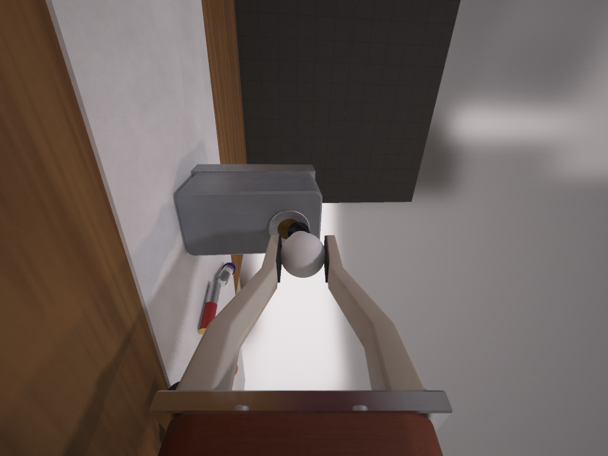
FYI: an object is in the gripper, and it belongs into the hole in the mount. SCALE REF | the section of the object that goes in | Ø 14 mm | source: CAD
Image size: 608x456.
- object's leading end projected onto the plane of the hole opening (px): (298, 230)
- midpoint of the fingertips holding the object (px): (302, 246)
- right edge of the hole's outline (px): (301, 227)

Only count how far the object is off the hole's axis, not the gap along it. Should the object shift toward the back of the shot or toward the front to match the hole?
Toward the front

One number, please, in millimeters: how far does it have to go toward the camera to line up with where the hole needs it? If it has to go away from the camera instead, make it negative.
+1.3 mm
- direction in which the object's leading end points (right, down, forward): [-0.11, -0.44, 0.89]
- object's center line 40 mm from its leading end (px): (304, 265)
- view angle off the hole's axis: 28°
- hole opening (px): (289, 229)
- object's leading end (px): (298, 231)

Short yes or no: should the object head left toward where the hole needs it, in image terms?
Yes

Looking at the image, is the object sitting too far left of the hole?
No
